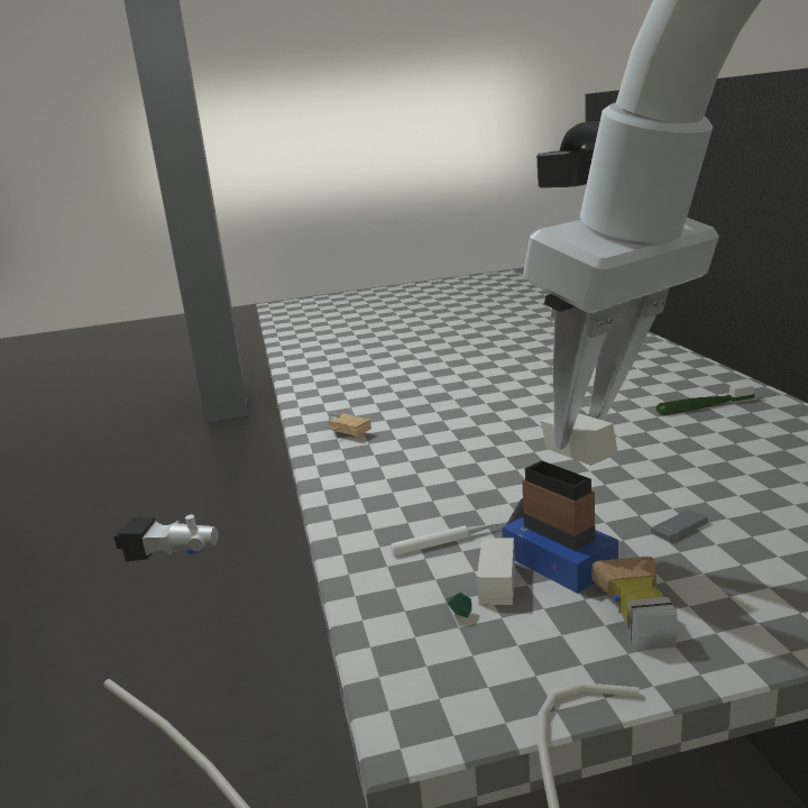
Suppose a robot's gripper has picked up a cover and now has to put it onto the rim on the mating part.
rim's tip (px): (557, 473)
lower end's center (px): (580, 451)
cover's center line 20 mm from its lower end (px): (575, 423)
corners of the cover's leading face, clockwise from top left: (546, 448), (571, 438), (618, 453), (591, 465)
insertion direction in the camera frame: [0.09, 0.93, 0.35]
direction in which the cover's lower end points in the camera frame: [0.23, 0.93, 0.28]
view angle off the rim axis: 64.0°
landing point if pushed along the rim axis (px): (581, 471)
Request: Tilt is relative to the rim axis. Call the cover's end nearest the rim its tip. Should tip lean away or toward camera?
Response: away
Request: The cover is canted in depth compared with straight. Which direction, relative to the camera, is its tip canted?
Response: Toward the camera
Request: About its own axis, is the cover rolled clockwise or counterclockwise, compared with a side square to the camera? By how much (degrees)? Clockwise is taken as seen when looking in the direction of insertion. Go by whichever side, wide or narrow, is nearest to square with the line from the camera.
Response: counterclockwise, 34.1°
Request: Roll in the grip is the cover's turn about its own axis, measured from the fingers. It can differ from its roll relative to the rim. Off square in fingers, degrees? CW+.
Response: +12.4°
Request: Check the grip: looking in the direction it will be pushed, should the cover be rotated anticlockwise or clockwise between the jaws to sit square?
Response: It should be rotated anticlockwise between the jaws.
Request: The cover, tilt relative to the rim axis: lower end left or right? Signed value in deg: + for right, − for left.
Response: +8.7
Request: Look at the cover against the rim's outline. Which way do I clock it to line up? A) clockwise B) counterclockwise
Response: B
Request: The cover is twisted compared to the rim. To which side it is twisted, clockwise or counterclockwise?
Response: Clockwise
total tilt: 8.9°
